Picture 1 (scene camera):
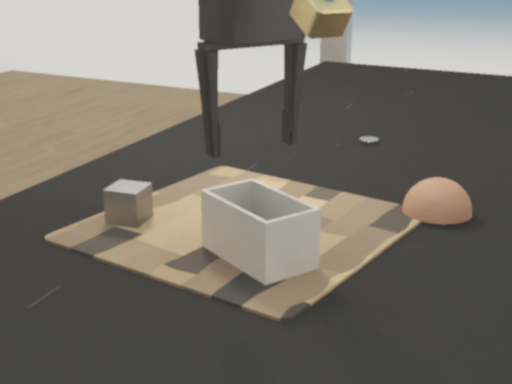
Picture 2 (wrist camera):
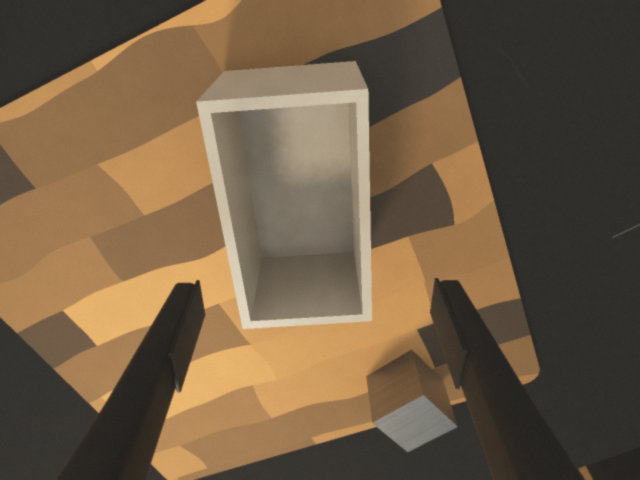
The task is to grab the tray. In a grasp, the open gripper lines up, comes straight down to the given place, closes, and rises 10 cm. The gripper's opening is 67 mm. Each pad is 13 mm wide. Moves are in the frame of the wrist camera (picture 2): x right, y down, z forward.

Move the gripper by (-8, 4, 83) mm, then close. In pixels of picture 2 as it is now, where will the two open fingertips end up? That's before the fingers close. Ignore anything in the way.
(230, 283) and (371, 281)

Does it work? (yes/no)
yes

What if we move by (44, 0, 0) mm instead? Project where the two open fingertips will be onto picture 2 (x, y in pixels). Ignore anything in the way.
(355, 297) and (583, 295)

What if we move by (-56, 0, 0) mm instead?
(11, 297) and (241, 295)

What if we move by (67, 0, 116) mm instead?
(379, 270) and (501, 269)

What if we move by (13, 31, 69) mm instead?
(271, 346) and (422, 345)
